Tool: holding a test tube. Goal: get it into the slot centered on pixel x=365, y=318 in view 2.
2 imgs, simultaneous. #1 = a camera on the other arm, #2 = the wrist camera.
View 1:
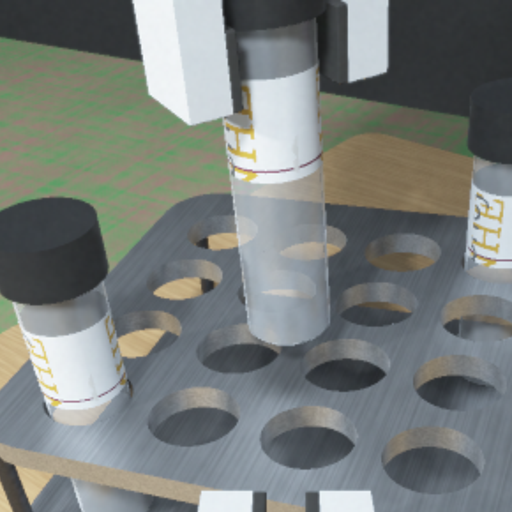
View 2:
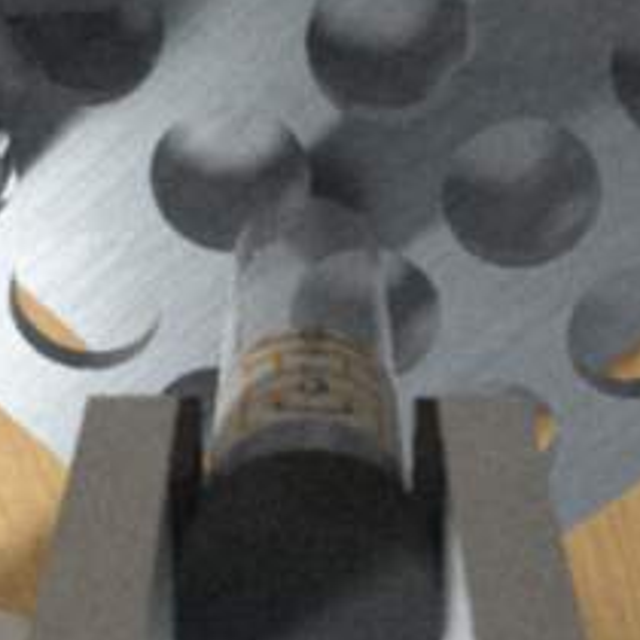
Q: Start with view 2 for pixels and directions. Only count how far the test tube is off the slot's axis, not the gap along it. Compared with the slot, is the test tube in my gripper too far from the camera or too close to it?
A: It's too close to the camera.
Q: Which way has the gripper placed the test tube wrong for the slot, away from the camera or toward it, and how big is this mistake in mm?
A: Toward the camera, 13.1 mm.
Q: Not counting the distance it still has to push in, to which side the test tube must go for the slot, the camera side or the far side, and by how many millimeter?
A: To the far side, 13.1 mm.
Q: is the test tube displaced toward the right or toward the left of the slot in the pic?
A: toward the left
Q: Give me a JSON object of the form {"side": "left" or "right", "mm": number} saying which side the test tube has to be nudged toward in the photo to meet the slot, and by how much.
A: {"side": "right", "mm": 8.1}
